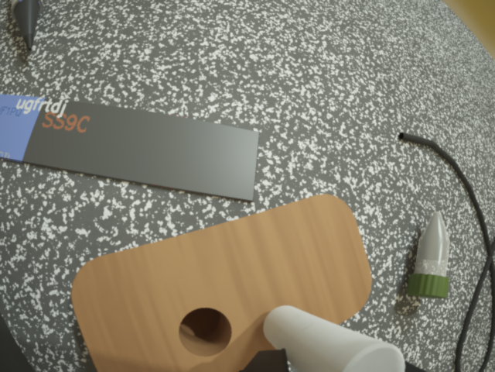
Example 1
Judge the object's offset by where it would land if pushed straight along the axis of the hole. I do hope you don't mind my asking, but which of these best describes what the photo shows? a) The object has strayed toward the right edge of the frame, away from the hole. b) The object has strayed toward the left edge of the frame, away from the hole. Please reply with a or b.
a
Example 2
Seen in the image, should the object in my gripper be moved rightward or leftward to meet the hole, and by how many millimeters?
Leftward, 21.4 mm
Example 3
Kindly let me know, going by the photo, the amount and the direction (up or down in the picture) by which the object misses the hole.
Up, 1.8 mm
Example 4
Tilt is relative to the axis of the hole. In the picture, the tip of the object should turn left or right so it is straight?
left
